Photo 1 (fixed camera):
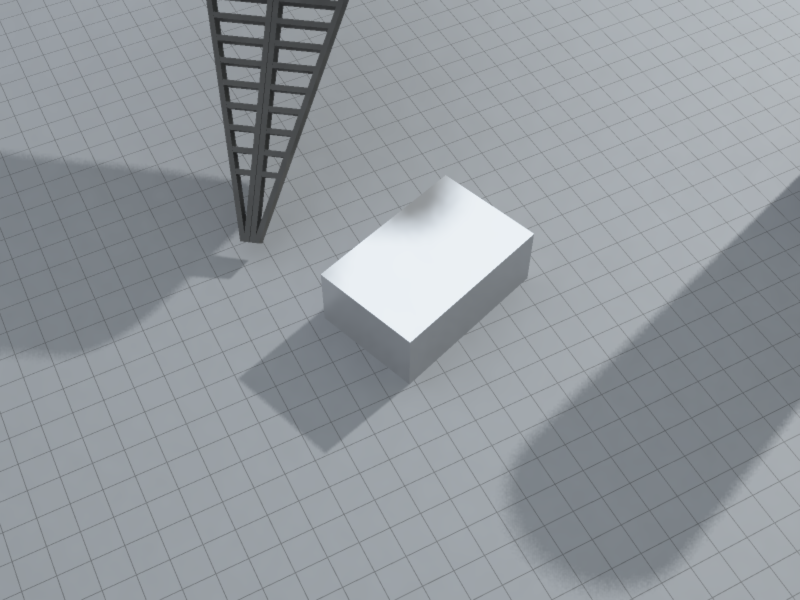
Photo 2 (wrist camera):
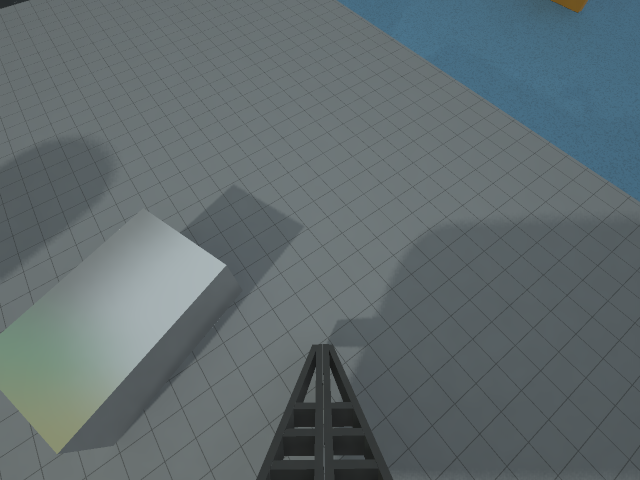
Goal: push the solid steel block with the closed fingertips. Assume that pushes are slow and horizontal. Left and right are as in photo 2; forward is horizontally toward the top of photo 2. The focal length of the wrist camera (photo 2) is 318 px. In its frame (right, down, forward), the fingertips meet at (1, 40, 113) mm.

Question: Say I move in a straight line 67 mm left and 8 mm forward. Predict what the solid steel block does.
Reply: It slides along with almost no turn.

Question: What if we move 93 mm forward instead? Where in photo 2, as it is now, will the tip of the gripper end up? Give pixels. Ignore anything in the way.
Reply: (321, 155)
